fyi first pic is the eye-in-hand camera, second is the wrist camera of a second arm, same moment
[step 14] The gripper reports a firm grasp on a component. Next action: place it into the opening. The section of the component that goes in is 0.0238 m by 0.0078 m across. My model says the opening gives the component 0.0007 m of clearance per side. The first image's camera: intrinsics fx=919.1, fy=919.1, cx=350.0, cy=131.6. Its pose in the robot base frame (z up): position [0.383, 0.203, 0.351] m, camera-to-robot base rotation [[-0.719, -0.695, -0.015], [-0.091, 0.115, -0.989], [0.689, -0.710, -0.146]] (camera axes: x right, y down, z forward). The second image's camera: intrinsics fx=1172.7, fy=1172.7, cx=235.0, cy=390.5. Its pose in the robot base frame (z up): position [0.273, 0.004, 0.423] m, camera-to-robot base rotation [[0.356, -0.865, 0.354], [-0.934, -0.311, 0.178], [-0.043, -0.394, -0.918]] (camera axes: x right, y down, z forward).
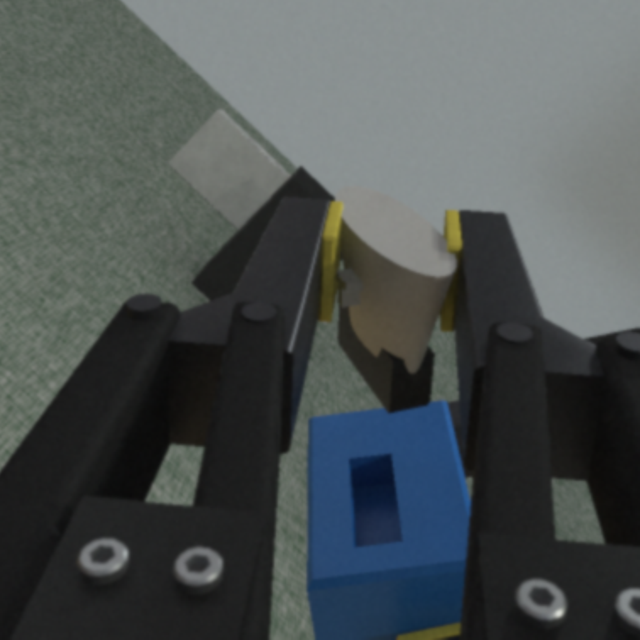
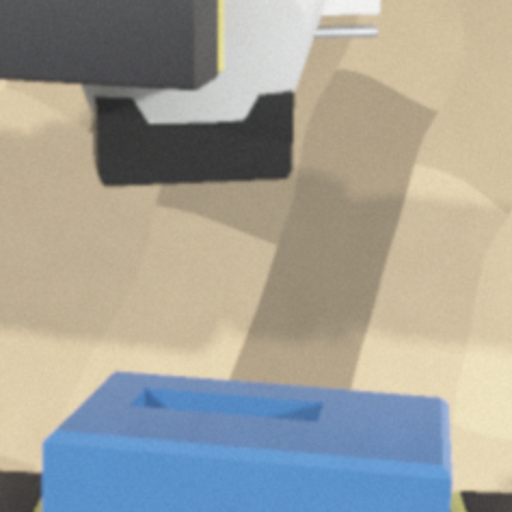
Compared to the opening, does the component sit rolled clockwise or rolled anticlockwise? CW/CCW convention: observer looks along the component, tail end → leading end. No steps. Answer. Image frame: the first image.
Anticlockwise
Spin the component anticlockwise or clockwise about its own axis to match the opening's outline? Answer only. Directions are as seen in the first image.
Clockwise
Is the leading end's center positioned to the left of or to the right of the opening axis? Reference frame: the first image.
Right
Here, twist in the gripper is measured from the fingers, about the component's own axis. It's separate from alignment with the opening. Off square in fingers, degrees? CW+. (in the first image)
-26°
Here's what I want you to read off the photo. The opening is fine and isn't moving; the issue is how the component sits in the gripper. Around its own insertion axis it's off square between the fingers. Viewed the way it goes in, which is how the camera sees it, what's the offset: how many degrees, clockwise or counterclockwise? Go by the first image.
26 degrees counterclockwise
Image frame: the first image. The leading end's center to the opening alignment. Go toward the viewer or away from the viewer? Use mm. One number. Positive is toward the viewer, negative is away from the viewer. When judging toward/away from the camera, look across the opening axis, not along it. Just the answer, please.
-5
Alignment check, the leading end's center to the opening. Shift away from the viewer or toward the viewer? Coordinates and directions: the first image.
Away
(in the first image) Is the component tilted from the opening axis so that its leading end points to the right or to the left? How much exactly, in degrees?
10 degrees left
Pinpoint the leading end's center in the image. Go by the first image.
(381, 374)
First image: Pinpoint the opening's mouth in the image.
(373, 497)
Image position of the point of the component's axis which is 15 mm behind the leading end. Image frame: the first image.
(386, 300)
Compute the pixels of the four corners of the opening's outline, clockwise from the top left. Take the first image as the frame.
(348, 458), (391, 453), (402, 541), (353, 547)
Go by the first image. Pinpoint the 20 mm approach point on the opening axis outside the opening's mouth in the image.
(361, 411)
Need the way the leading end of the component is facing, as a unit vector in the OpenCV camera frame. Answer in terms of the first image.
[-0.05, 0.95, 0.31]
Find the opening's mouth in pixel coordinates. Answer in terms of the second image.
(228, 404)
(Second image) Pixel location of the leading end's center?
(192, 175)
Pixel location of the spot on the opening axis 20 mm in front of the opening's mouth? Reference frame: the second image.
(233, 257)
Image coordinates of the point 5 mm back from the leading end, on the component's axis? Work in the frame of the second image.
(191, 135)
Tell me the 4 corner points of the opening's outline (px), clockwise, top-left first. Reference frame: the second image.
(145, 387), (323, 402), (317, 421), (129, 405)
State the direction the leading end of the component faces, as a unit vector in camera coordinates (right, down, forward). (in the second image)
[-0.01, 0.90, 0.43]
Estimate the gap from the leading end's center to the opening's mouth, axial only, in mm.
31
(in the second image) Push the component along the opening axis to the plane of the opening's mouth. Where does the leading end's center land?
(185, 410)
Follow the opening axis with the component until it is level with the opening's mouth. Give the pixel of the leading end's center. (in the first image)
(398, 512)
